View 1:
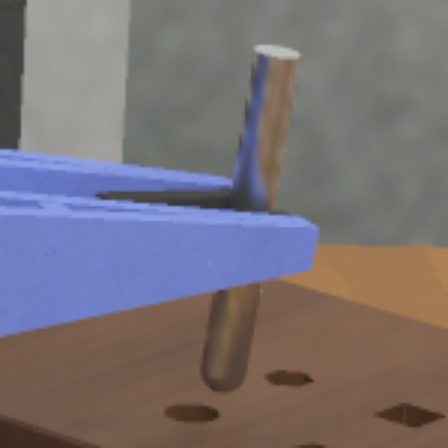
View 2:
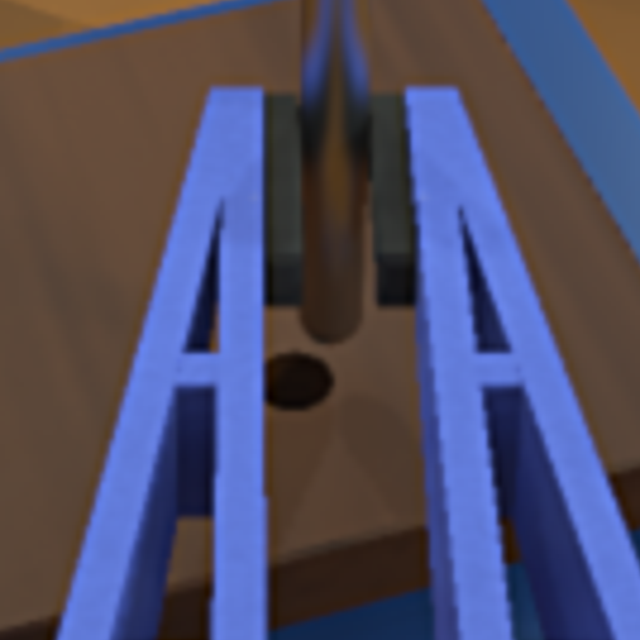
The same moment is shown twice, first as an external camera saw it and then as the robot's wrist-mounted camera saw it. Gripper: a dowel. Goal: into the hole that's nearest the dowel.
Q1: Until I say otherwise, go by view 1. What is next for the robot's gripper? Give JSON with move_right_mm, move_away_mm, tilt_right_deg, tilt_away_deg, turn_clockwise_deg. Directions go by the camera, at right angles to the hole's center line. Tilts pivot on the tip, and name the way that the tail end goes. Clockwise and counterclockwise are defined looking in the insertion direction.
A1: {"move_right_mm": -2.5, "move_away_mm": 1.2, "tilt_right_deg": -6, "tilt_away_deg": -2, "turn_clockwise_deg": 0}
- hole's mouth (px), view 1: (191, 413)
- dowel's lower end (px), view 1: (220, 391)
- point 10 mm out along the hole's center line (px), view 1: (197, 311)
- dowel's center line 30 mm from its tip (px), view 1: (272, 81)
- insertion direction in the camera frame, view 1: [-0.04, 0.93, 0.36]
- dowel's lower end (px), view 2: (330, 336)
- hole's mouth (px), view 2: (294, 381)
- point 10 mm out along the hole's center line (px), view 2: (290, 273)
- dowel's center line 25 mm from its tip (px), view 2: (336, 21)
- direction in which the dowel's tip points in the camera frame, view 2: [0.00, 0.85, 0.53]
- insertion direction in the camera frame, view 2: [0.03, 0.79, 0.62]
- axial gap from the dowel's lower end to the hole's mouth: 3 mm
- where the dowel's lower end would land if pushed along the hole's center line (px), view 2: (330, 365)
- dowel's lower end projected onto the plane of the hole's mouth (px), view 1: (218, 419)
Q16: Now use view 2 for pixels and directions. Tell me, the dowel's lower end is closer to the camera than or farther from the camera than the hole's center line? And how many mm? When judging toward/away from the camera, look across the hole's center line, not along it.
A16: farther, 1 mm
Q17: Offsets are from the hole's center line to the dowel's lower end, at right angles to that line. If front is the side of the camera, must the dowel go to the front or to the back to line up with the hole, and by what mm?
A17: To the front, 1 mm.
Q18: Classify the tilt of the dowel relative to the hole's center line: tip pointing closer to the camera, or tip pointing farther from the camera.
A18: closer
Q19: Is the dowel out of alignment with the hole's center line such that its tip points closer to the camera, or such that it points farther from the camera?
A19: closer
